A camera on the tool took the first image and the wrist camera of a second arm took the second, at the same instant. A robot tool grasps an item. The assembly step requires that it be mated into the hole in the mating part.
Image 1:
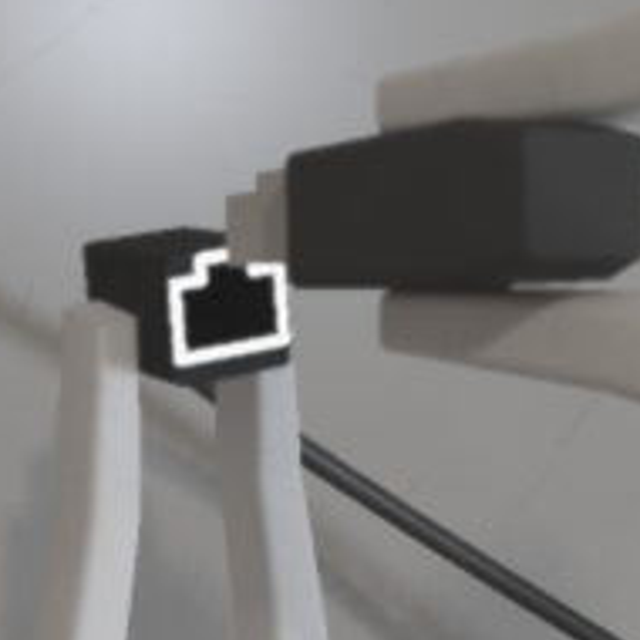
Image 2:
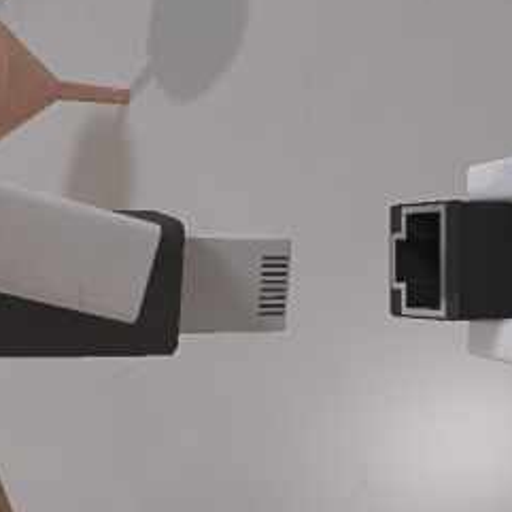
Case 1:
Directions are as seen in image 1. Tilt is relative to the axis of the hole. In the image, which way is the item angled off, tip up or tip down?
Tip down

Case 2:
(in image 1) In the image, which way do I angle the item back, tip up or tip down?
Tip up

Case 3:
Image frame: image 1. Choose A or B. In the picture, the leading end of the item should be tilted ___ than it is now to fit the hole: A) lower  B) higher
B

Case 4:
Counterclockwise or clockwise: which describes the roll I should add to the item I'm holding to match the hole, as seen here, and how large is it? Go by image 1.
Counterclockwise, 9°.

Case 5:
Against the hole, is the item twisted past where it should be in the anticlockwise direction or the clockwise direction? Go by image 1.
clockwise

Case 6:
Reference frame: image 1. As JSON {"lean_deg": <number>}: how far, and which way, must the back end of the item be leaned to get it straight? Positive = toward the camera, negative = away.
{"lean_deg": -2}

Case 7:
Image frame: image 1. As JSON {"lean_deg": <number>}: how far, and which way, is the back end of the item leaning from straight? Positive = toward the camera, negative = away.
{"lean_deg": 2}

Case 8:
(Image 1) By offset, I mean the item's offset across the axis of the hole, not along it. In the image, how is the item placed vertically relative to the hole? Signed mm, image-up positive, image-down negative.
+9 mm

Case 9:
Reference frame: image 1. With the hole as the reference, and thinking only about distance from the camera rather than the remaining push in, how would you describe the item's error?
Closer to the camera than the target
